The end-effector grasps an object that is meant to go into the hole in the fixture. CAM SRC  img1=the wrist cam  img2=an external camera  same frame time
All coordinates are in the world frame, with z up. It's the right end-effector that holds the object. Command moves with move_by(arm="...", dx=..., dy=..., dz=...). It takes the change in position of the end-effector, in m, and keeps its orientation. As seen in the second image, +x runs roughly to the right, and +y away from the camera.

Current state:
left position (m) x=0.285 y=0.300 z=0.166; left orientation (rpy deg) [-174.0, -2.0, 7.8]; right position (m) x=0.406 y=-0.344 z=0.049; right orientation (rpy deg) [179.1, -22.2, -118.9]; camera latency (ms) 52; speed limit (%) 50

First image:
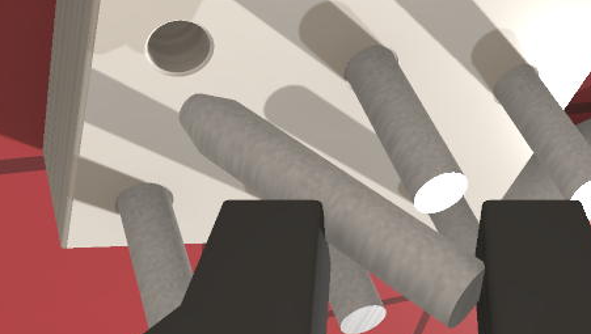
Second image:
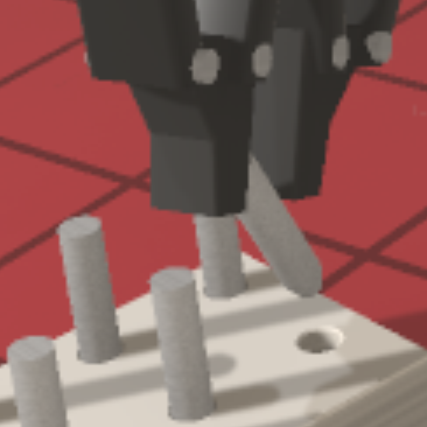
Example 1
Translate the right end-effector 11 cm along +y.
move_by(arm="right", dx=0.000, dy=0.110, dz=0.000)
